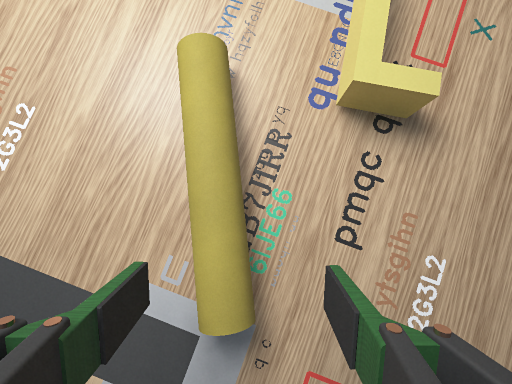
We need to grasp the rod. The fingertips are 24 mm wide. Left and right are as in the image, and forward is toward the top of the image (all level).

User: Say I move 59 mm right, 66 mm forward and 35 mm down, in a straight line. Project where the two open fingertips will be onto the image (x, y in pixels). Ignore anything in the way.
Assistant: (260, 172) and (392, 175)

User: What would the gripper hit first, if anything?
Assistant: The rod

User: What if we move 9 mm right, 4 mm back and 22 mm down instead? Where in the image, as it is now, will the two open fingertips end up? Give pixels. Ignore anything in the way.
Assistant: (178, 280) and (329, 283)

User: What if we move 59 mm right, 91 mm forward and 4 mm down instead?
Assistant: (260, 119) and (418, 121)
